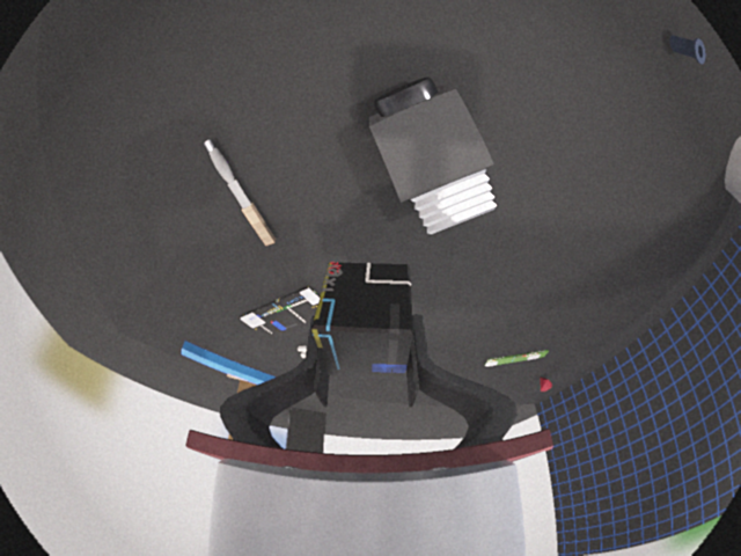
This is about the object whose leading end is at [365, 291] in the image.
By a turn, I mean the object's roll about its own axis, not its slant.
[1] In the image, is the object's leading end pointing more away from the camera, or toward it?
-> toward
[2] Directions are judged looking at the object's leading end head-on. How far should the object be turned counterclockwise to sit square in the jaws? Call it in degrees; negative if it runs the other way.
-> 4
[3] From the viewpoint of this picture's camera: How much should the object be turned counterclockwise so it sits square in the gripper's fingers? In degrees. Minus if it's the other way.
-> 4
